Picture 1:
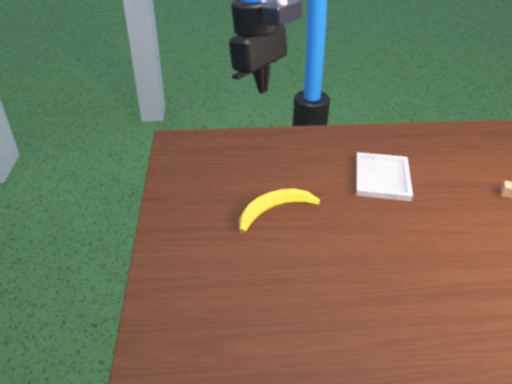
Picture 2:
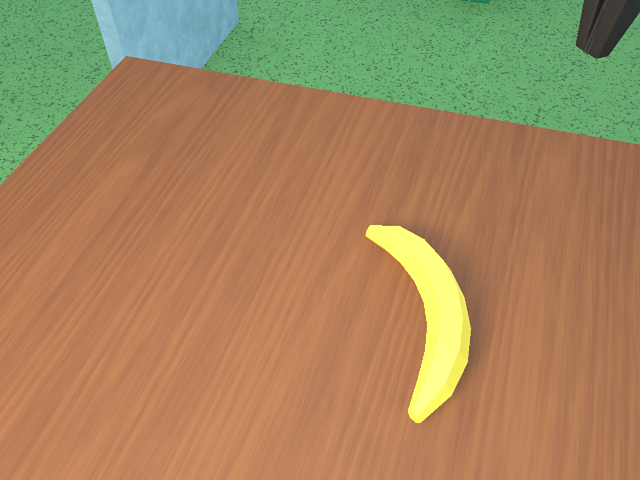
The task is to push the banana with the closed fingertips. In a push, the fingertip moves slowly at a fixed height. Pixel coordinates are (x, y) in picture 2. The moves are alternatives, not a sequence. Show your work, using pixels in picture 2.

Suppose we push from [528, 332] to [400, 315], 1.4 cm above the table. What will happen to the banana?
Center of mass: [430, 302]
Looking along the push, its line passes 1.7 cm left of the center of mass.
Pushing on the left turns it clockwise.
Answer: It slides, and turns clockwise by about 30° (seen from above).

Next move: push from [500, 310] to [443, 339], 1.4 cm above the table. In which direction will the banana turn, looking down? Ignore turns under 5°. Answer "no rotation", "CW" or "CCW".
Center of mass: [430, 302]
Looking along the push, its line passes 3.1 cm left of the center of mass.
Pushing on the left turns it clockwise.
Answer: CW
